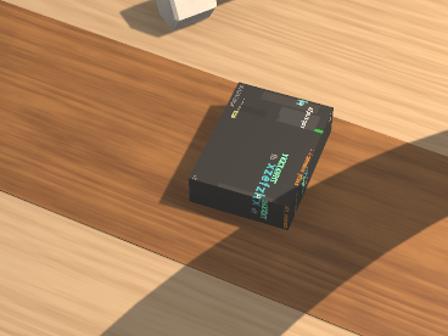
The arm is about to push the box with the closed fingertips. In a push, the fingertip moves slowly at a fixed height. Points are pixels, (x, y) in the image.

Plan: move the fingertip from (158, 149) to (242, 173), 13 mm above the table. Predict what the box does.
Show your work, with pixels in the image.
In the image, it goes mostly right.
The center of mass is at (262, 153).
The push's line passes below the center of mass.
Pushing right, below the center of mass, turns it counterclockwise.
Answer: It slides, and turns counterclockwise by about 30° (seen from above).
